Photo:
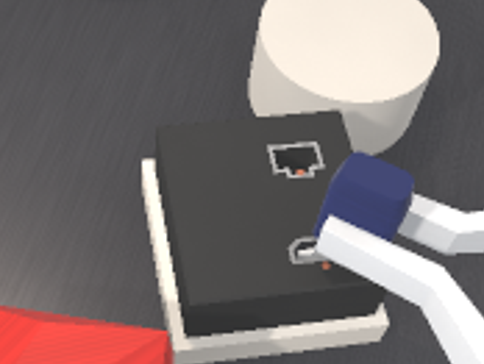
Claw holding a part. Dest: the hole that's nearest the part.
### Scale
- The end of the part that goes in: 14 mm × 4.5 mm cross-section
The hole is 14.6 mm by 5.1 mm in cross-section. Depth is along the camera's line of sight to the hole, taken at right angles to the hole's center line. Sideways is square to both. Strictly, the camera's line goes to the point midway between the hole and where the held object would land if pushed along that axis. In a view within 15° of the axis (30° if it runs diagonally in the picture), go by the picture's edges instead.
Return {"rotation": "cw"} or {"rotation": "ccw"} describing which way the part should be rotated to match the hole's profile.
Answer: {"rotation": "ccw"}
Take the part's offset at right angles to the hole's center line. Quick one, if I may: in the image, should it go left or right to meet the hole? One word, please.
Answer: left
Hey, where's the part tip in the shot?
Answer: [342, 258]
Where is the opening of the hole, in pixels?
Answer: [320, 248]
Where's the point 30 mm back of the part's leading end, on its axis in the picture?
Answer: [372, 188]
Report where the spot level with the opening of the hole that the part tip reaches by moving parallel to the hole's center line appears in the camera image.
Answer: [341, 261]
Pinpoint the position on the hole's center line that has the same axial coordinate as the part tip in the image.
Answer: [322, 245]
